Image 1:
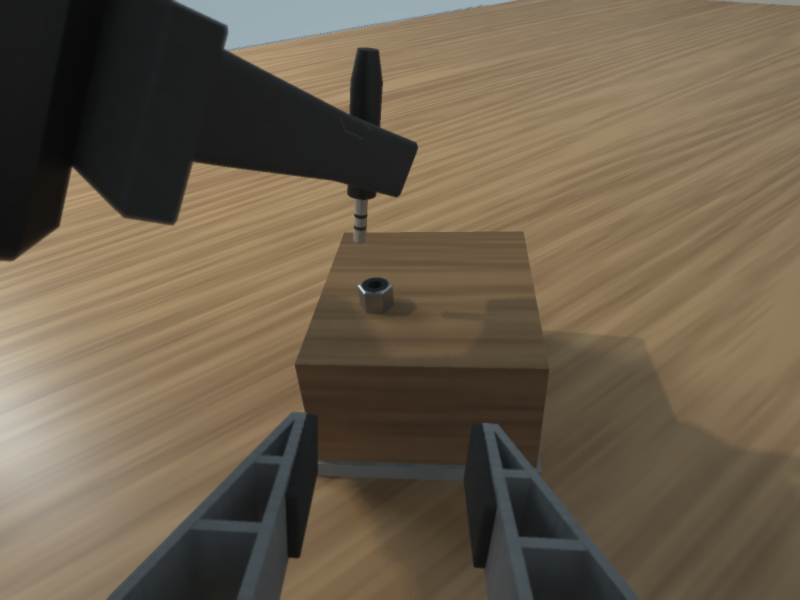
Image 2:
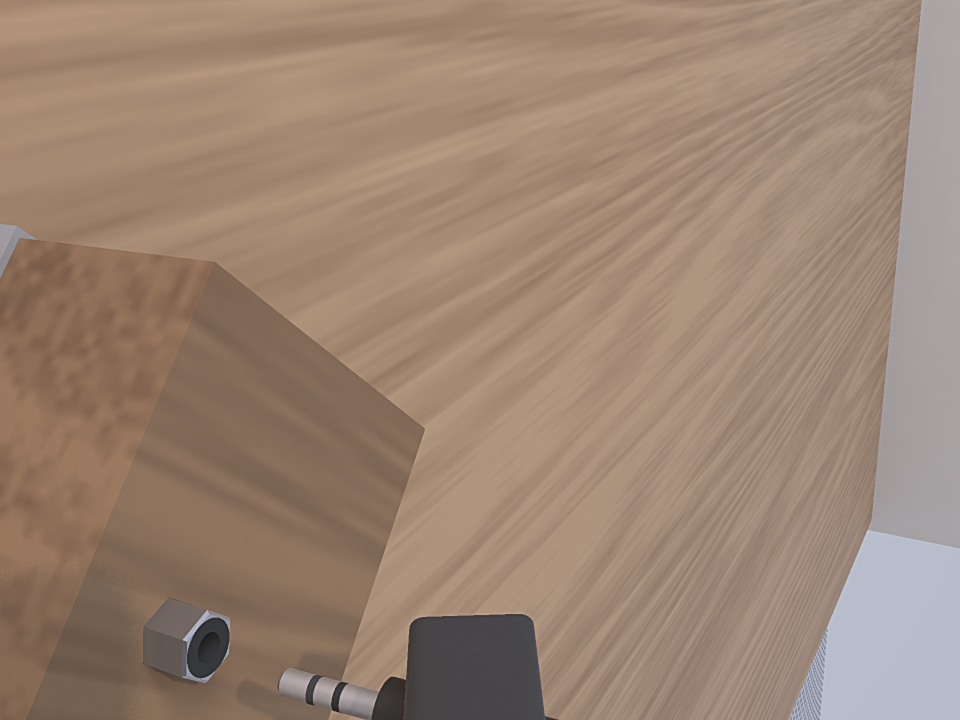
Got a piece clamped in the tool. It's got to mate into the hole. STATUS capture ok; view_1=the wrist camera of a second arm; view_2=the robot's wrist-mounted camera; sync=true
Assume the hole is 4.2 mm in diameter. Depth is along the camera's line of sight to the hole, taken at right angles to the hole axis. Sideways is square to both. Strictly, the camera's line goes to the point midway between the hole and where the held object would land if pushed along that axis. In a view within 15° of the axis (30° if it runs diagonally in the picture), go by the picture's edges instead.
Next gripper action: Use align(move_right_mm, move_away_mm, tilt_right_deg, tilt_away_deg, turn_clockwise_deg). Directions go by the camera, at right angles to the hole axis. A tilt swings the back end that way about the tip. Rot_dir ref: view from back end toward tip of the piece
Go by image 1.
align(3.1, 0.2, -8, -1, 0)
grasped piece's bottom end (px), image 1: (359, 241)
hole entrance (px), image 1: (375, 284)
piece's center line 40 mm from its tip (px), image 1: (366, 91)
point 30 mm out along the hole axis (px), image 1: (365, 189)
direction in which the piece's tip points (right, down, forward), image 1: [-0.08, 0.84, 0.54]
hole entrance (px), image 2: (208, 647)
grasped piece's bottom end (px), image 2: (282, 681)
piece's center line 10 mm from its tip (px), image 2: (355, 701)
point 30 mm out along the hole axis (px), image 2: (399, 712)
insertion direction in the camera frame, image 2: [-0.87, -0.14, 0.47]
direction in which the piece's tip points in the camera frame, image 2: [-0.93, -0.14, 0.33]
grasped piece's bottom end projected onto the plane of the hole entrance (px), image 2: (192, 649)
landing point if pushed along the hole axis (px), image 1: (364, 286)

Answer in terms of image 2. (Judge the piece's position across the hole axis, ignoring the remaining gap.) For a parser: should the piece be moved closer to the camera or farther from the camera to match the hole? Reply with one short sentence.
It should be moved farther from the camera.

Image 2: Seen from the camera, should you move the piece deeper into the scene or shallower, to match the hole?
Deeper

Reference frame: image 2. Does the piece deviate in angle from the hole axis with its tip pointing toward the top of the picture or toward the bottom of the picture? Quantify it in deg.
down, 3°
